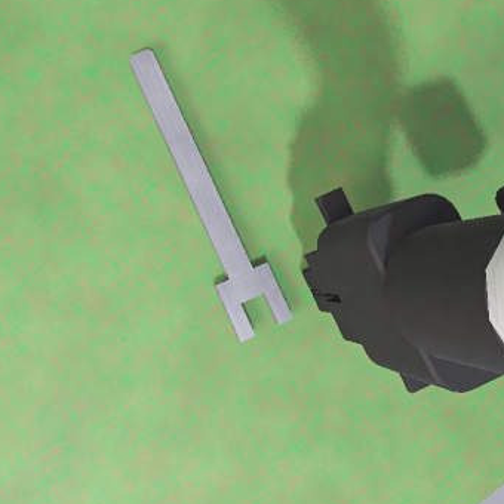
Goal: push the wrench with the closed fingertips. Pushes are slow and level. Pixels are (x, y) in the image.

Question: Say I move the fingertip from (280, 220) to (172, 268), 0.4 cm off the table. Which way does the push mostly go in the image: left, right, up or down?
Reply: left

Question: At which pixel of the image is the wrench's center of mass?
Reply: (206, 200)

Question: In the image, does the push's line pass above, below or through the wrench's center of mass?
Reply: Below it

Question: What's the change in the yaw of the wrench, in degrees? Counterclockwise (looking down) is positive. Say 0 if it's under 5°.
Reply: -29
